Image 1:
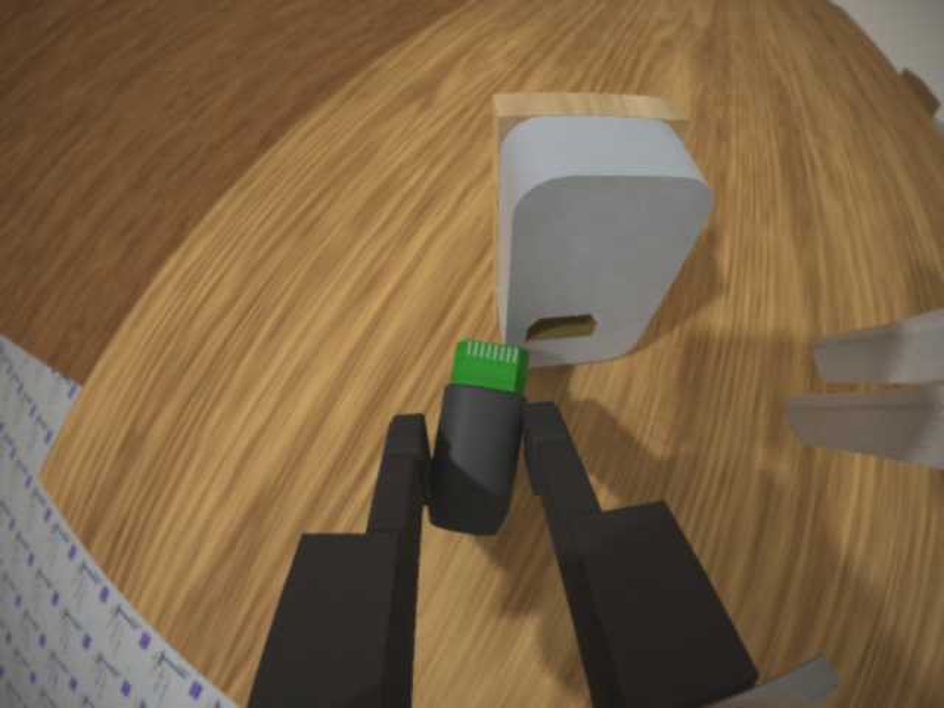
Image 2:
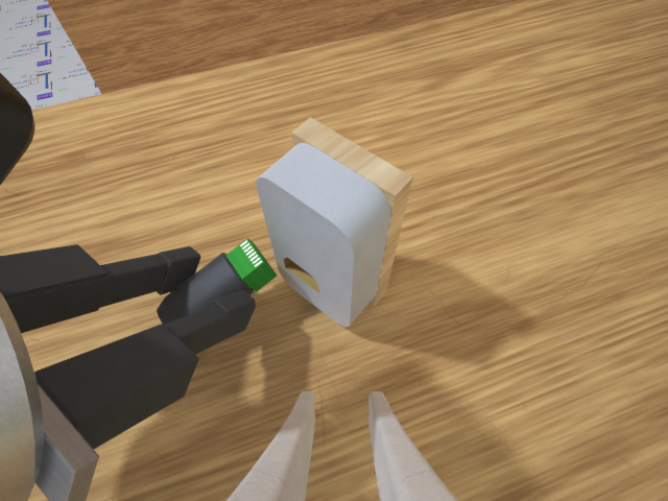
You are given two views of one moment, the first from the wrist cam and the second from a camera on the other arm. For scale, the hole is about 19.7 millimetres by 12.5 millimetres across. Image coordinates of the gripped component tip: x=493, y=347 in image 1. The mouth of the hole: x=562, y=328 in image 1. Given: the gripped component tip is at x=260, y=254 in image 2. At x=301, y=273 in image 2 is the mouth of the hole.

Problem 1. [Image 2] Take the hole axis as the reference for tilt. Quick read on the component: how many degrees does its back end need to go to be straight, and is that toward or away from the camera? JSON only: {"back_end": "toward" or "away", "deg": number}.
{"back_end": "toward", "deg": 20}
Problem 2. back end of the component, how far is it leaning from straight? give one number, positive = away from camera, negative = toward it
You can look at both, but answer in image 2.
+20°
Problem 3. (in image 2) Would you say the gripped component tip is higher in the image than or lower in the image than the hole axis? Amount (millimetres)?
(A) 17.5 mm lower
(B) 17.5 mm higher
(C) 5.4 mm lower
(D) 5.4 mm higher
B
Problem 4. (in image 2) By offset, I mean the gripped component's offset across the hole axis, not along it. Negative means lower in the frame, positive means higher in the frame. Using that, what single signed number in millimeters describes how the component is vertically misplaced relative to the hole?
+17.5 mm
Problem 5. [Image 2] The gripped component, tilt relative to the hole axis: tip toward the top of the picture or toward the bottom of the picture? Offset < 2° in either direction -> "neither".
down
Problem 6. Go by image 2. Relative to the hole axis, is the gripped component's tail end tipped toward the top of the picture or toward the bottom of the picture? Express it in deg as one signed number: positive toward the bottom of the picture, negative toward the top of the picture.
-7
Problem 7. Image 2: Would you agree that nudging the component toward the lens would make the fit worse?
No
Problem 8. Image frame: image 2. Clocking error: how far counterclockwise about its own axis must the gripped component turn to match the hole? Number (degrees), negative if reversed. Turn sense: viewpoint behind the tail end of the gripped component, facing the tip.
0
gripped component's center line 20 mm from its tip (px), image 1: x=481, y=422
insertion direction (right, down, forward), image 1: [-0.08, -0.89, 0.44]
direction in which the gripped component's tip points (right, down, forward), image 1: [0.16, -0.97, 0.18]
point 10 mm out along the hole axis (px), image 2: x=284, y=290
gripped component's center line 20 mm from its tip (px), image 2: x=223, y=283
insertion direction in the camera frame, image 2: [0.64, -0.67, 0.38]
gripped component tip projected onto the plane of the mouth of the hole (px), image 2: x=267, y=248
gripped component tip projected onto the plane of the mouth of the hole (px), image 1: x=491, y=334
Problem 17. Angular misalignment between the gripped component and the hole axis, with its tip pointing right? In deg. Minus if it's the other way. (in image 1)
17
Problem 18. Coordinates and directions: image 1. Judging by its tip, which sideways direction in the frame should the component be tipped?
Left
